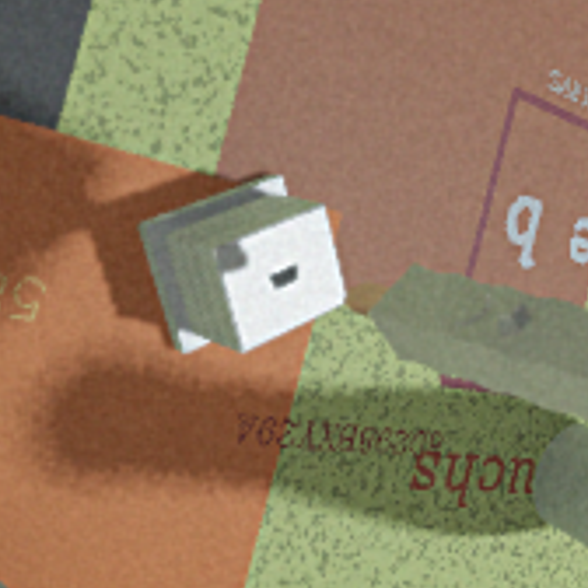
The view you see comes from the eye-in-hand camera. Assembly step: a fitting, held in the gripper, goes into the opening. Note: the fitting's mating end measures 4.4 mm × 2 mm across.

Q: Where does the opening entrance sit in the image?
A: (285, 277)
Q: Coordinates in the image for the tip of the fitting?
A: (349, 295)
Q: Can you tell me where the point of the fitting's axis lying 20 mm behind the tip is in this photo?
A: (451, 324)
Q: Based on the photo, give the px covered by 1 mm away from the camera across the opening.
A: 6.2
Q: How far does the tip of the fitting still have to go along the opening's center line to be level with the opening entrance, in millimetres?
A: 11.9 mm
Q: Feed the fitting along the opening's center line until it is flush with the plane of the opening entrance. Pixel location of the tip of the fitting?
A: (296, 279)
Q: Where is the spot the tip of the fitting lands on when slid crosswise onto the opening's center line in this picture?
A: (337, 292)
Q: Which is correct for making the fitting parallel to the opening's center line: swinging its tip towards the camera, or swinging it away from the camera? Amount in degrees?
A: 0.0°
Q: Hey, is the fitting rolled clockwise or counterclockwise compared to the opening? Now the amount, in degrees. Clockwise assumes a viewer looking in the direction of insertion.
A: Unclear from this view: somewhere between 1.0° counterclockwise and 31.0° counterclockwise. A closer look or another angle would help.
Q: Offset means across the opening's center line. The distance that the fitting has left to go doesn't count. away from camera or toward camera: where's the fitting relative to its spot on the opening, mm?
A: away from camera, 1.9 mm
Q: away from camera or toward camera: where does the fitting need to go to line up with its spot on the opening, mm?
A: toward camera, 1.9 mm
